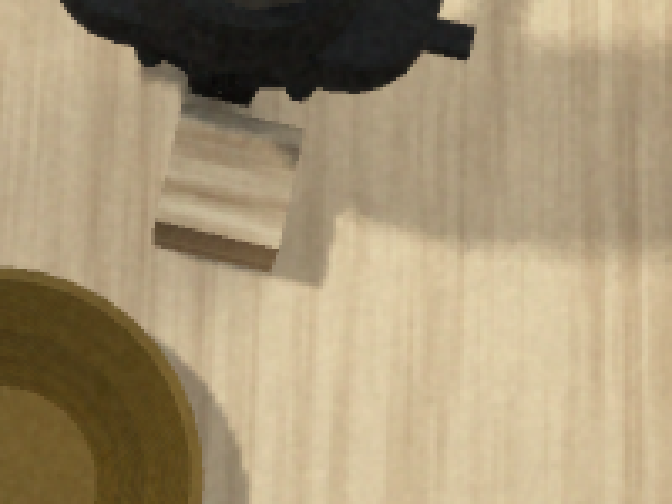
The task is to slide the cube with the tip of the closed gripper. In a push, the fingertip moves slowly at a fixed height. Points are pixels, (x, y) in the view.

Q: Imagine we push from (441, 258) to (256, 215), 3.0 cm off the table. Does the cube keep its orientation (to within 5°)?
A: No
